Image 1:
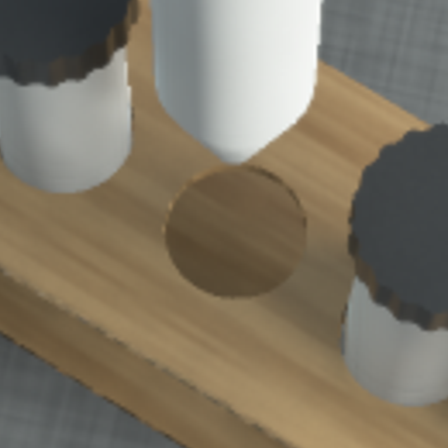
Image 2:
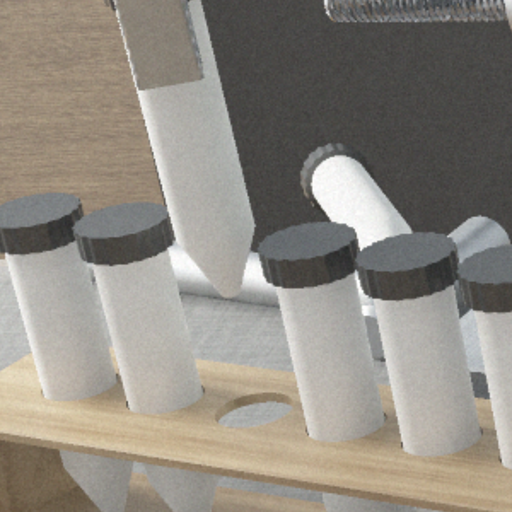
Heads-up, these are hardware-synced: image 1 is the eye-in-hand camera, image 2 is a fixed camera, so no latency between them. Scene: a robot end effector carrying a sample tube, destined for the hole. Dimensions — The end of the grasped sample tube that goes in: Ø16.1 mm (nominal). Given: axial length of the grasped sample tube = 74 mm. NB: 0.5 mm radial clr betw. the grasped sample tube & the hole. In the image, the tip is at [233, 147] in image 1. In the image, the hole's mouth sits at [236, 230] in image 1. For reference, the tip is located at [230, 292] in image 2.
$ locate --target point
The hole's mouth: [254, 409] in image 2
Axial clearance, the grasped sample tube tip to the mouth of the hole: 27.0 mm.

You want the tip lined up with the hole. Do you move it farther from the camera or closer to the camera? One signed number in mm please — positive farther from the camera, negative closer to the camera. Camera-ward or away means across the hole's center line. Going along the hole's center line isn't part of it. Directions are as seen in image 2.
0.0
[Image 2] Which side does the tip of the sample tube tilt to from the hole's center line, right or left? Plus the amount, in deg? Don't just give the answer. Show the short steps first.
Tip at [230, 292]
30 mm back along its center line: [198, 165]
If it were straight, that would be at [199, 156]
The difference has a component of 2.4 px left
At about 5.04 px/mm, that's 2.4 / 5.04 = 0.5 mm
Its tail end leans asin(0.5 / 30) = 1° that way, so its tip points right
Answer: right, 1°
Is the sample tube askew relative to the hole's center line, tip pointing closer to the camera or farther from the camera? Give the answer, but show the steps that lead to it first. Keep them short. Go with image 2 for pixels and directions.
If it were straight, the sample tube would be seen about 69° from end-on
It's seen about 61° from end-on
Its tail end leans 69 - 61 = 8° closer to the camera, so its tip points farther from the camera
Answer: farther
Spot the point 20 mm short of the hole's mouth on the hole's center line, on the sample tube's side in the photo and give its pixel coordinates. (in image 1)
[239, 169]
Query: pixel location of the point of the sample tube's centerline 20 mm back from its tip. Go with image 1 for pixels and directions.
[235, 44]
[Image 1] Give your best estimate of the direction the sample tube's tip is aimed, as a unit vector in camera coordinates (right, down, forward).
[-0.04, 0.38, 0.92]
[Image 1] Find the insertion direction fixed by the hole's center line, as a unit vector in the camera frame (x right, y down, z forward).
[-0.05, 0.24, 0.97]
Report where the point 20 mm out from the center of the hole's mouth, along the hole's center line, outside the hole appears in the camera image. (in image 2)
[234, 324]
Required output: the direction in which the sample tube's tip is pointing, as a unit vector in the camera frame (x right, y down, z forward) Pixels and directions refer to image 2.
[0.07, 0.78, 0.63]
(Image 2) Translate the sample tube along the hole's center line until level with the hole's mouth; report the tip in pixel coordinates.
[257, 409]
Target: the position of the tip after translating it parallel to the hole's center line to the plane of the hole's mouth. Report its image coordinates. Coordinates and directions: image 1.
[229, 231]
